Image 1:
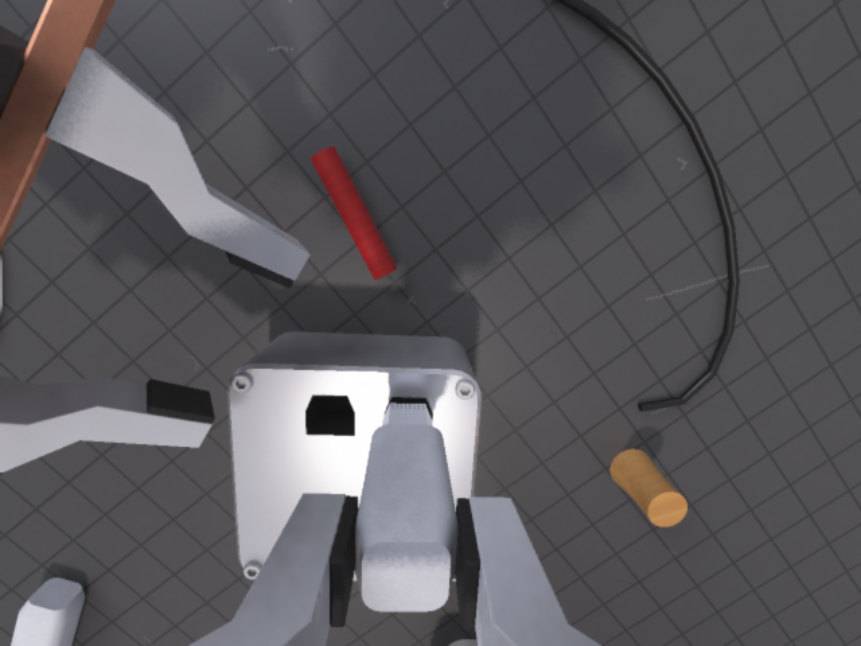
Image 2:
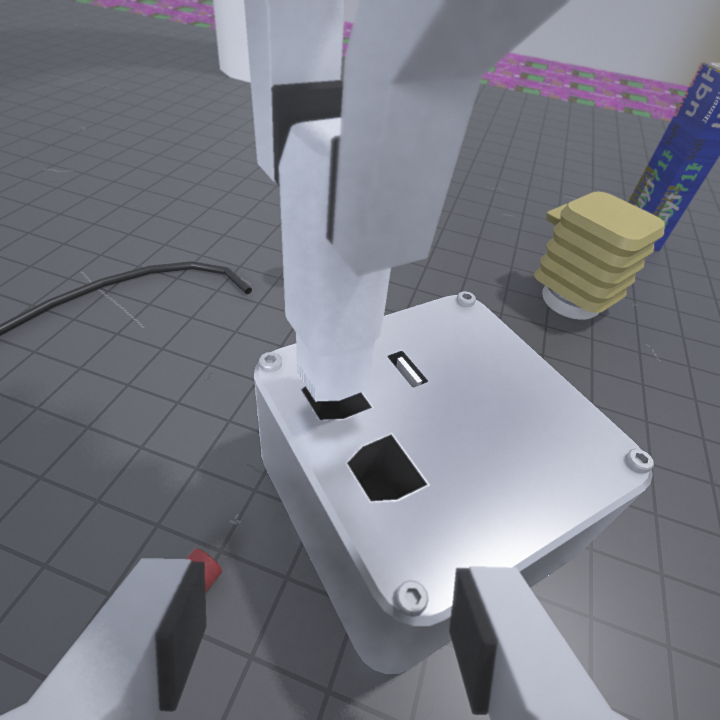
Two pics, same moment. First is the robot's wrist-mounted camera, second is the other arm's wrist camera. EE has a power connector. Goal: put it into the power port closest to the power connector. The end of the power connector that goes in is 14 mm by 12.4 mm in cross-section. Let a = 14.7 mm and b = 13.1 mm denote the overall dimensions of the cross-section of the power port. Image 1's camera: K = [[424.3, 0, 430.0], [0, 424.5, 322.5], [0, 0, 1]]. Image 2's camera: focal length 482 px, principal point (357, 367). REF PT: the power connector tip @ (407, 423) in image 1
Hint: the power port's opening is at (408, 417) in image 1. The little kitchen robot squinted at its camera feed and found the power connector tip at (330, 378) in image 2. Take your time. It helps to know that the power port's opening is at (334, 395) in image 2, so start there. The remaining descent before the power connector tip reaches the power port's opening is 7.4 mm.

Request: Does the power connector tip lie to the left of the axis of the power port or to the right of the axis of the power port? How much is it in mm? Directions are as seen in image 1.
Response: left, 0.3 mm
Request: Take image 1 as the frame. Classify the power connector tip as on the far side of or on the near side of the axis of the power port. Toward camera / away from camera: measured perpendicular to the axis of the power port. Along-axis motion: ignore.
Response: near side
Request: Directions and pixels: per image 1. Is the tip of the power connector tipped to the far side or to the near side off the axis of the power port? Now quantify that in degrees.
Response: far side, 0.5°
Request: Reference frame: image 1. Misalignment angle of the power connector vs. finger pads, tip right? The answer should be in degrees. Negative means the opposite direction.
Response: -1.3
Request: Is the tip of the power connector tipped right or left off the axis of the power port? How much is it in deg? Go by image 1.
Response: left, 1.0°
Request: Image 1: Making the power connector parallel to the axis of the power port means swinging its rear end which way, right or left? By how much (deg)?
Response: left, 1.0°
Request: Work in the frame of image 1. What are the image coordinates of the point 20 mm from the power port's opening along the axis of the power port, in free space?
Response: (407, 452)
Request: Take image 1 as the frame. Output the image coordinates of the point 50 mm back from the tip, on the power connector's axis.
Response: (406, 556)
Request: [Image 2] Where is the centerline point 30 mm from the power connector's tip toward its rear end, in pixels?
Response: (335, 270)
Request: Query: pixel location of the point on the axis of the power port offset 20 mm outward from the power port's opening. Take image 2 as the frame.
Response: (339, 335)
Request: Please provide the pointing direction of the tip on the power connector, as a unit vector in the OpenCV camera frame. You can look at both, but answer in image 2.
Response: [-0.07, 0.70, 0.71]
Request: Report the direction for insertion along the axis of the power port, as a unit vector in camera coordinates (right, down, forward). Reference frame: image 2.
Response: [-0.09, 0.69, 0.72]
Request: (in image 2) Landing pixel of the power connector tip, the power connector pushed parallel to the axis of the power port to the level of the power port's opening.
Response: (328, 398)
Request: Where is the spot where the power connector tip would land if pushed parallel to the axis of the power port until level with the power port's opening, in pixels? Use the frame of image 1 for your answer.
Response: (407, 412)
